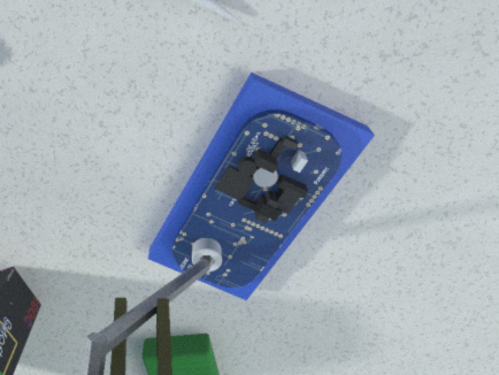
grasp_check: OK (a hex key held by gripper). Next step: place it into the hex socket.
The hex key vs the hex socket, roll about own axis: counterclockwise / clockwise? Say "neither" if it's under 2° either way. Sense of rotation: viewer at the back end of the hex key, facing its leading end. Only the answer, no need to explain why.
counterclockwise
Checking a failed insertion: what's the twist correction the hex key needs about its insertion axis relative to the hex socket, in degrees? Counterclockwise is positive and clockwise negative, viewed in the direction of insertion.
-23°
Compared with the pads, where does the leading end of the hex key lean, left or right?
right
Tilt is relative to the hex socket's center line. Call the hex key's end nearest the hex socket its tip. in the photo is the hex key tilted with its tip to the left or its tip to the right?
right
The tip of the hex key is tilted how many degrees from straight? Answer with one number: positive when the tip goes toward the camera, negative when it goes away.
-27°
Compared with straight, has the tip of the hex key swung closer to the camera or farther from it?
farther
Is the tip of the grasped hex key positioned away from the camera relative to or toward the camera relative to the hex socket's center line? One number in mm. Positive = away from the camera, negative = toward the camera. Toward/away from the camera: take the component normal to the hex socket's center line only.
0
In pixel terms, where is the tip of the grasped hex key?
(204, 265)
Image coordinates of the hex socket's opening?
(206, 261)
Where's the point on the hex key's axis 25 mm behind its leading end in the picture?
(180, 283)
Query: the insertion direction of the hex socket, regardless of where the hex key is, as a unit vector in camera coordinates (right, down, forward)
[0.13, -0.46, 0.88]
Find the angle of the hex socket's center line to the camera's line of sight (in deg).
40
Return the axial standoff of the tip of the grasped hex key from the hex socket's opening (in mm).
2
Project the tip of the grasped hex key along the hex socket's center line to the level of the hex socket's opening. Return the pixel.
(204, 261)
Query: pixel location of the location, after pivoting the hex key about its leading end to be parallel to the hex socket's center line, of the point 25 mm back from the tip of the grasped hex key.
(205, 319)
